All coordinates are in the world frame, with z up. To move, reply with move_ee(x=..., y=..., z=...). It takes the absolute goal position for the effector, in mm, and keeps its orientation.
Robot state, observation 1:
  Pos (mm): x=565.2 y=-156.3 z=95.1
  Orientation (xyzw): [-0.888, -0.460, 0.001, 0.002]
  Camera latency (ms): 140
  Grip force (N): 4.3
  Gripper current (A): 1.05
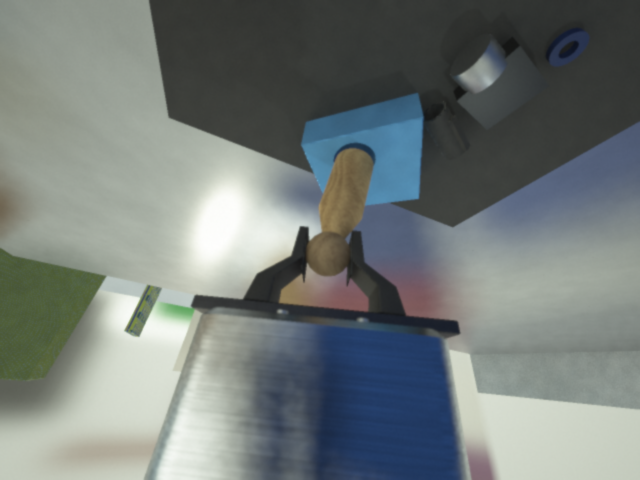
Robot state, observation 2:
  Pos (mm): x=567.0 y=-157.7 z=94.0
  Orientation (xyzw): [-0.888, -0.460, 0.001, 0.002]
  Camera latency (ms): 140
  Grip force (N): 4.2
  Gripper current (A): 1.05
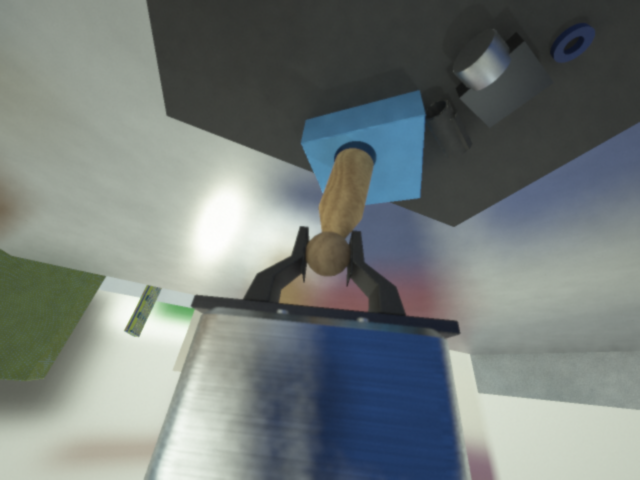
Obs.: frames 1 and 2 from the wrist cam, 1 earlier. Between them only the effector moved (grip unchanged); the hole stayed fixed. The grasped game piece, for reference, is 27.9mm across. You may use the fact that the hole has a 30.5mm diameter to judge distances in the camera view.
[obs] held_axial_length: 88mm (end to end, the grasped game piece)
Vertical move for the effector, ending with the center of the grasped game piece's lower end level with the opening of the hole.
move_ee(x=567.0, y=-157.7, z=91.0)
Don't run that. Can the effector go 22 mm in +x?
move_ee(x=589.0, y=-157.7, z=94.0)
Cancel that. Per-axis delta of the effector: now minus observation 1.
x=1.8 y=-1.4 z=-1.1
